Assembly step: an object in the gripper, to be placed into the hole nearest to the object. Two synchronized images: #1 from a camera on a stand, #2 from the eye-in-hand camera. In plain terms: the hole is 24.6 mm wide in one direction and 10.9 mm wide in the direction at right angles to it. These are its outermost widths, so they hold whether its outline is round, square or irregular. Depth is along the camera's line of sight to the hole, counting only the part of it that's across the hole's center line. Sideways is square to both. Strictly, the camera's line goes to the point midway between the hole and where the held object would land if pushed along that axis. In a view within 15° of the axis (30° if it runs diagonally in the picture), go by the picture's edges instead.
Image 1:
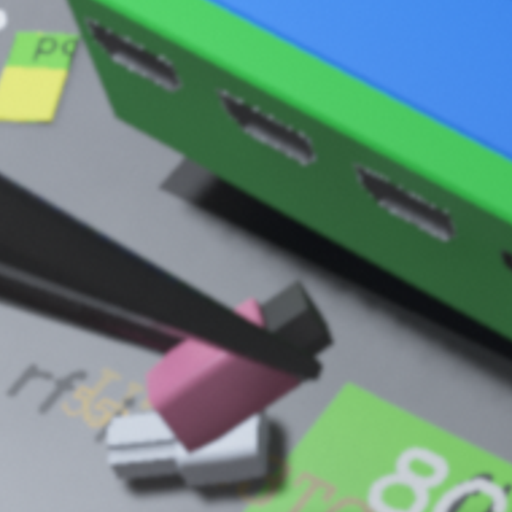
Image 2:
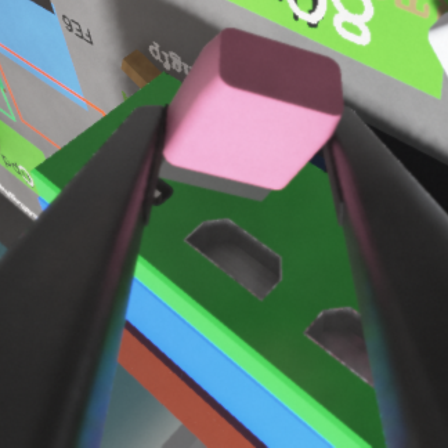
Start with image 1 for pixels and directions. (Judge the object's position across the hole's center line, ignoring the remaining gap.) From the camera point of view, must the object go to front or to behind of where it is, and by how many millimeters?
To behind, 4 mm
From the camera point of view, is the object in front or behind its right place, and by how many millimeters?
In front, 4 mm
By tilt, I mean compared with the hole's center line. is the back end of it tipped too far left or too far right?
left
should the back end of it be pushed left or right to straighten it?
right
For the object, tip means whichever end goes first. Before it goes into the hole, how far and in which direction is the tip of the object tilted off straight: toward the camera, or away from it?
24° toward the camera
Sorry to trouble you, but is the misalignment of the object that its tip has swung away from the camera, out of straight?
No
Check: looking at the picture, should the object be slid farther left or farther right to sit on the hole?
Farther left
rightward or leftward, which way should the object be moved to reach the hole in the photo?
leftward
